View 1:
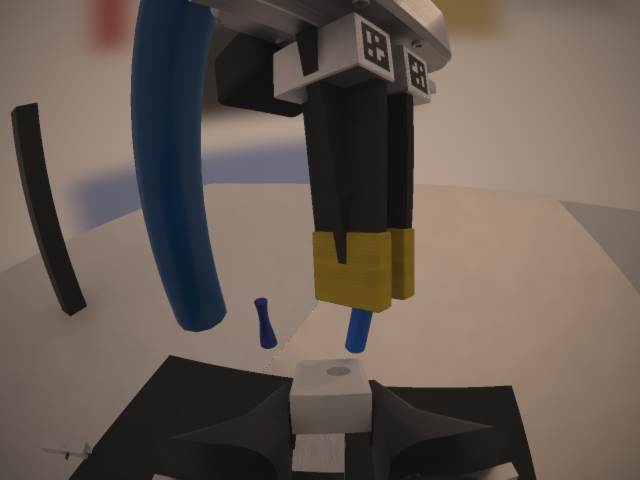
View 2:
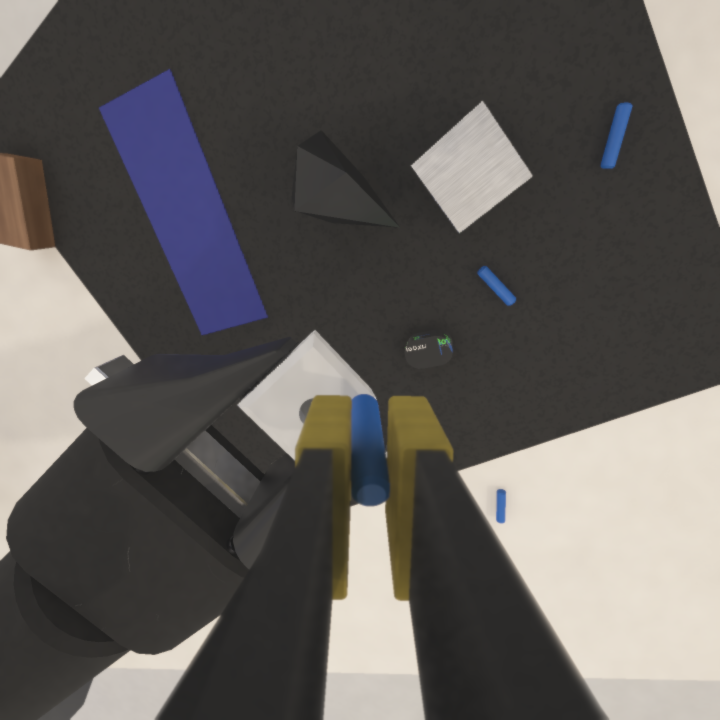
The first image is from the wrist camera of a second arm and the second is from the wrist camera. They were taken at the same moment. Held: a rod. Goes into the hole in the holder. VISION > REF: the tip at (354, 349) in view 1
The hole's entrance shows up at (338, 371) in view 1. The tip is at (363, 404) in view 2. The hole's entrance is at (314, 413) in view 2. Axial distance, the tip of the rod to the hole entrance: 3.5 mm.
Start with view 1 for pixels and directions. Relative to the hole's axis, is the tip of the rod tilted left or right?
left
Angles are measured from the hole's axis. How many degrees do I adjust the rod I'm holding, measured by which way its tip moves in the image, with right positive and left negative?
11°
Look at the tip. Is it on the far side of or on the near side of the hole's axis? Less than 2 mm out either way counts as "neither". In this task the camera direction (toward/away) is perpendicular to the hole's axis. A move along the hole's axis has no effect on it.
far side
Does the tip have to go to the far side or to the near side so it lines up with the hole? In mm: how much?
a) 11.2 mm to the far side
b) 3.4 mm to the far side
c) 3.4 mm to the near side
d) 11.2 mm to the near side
d
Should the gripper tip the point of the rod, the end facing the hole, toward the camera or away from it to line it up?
Toward the camera
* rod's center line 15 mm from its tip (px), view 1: (362, 312)
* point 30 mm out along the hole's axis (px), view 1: (335, 280)
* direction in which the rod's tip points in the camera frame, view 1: [-0.14, 0.97, 0.21]
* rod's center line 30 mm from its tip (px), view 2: (371, 491)
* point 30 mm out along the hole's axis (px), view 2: (310, 459)
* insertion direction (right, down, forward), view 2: [-0.09, -0.14, 0.99]
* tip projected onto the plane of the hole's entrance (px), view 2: (362, 401)
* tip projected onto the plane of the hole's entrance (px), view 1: (354, 358)
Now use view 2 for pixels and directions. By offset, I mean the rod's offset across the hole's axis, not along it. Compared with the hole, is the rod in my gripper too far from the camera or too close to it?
It's too close to the camera.
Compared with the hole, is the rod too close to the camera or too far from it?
Too close
